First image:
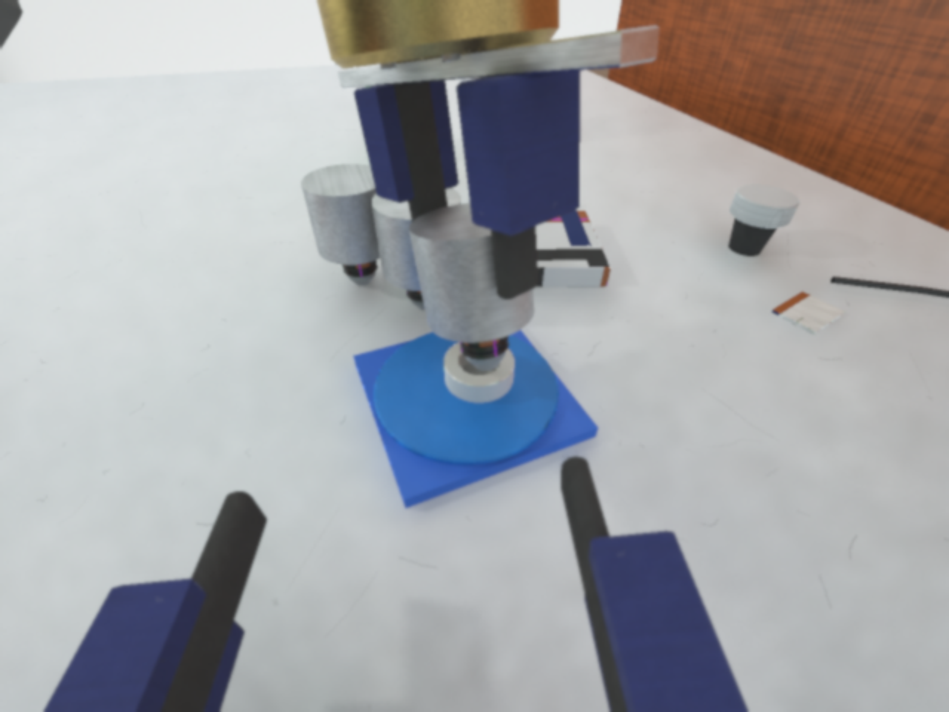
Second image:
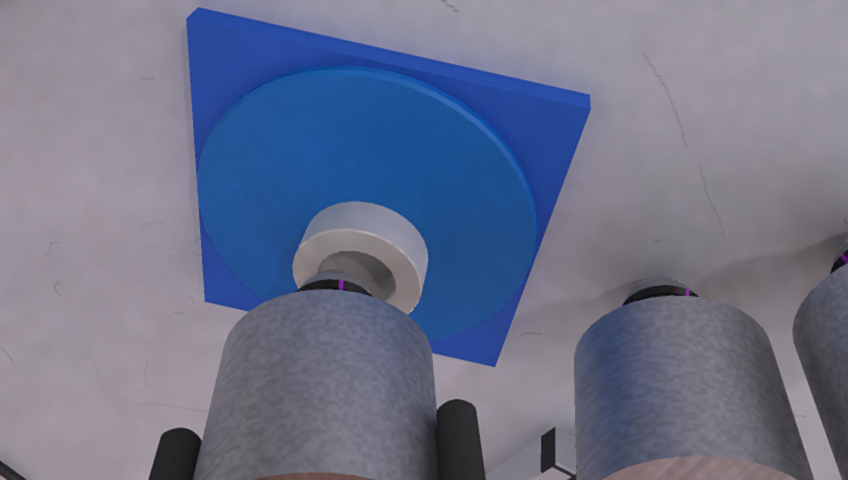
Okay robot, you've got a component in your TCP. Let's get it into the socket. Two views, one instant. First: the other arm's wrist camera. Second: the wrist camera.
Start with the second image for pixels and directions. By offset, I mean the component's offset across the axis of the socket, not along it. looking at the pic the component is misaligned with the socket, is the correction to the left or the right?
to the right
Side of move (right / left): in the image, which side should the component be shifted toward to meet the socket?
Right
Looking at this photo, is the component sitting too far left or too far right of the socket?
It's sitting too far left.
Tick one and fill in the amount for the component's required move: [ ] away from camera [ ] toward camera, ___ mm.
Toward camera, 2.1 mm
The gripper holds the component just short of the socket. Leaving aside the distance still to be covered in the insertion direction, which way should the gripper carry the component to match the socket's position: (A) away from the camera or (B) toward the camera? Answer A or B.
B
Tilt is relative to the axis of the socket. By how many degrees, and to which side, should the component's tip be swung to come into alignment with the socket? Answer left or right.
11 degrees, right
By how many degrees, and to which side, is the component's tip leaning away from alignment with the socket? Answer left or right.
11 degrees, left
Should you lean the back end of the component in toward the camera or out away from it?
away
